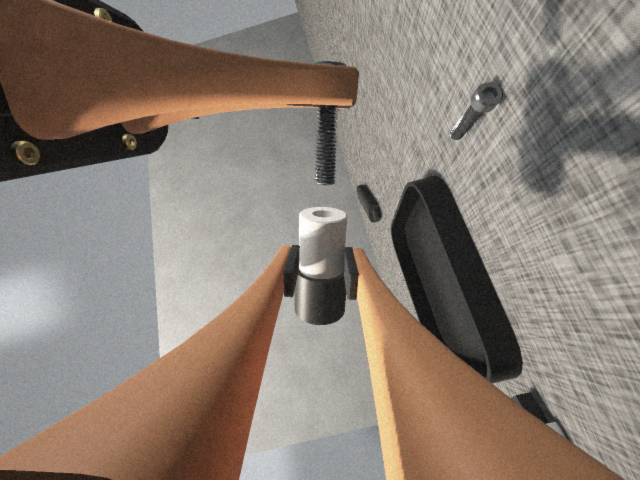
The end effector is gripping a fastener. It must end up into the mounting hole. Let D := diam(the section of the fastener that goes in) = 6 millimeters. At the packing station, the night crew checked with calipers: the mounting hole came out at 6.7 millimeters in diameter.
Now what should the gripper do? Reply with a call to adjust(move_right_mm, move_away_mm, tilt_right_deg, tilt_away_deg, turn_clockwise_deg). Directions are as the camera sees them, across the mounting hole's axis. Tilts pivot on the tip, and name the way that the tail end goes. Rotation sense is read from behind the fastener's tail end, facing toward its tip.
adjust(-0.1, 0.0, 0, 0, 0)

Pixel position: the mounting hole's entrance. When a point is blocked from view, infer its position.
(323, 213)

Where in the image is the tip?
(324, 183)

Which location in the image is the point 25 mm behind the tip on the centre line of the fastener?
(328, 82)

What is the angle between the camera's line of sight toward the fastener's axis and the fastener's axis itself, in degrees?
78°

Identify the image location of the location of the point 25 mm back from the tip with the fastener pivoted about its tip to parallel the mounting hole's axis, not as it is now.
(328, 82)

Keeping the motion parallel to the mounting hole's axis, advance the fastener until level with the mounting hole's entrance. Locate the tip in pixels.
(323, 213)

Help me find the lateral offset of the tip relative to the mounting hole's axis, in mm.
0.1 mm
